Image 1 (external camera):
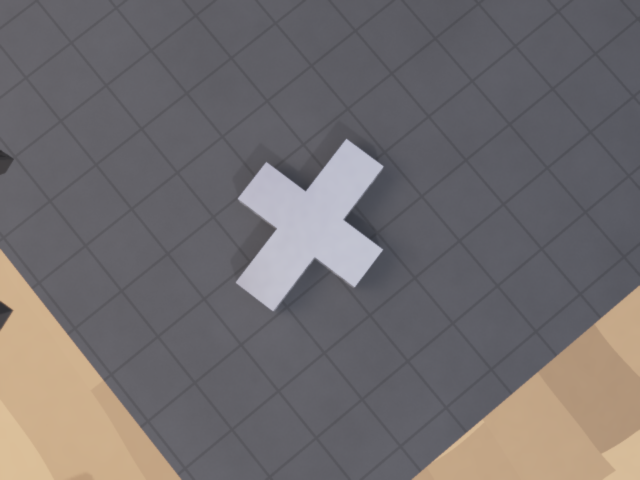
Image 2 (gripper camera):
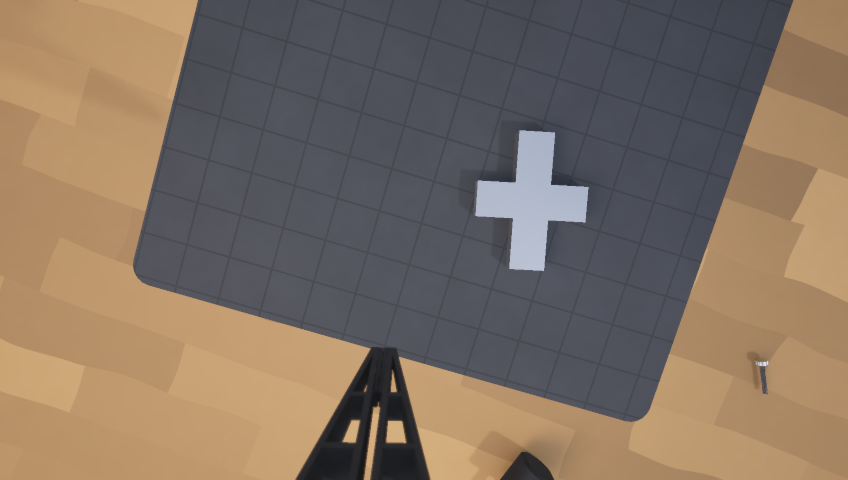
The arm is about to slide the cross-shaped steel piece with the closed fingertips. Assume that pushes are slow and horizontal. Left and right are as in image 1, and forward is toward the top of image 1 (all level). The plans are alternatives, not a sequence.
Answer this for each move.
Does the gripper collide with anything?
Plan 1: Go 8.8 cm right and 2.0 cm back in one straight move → No.
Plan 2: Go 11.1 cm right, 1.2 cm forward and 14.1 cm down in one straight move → Yes.
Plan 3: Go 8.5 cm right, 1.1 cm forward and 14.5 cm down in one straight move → Yes.
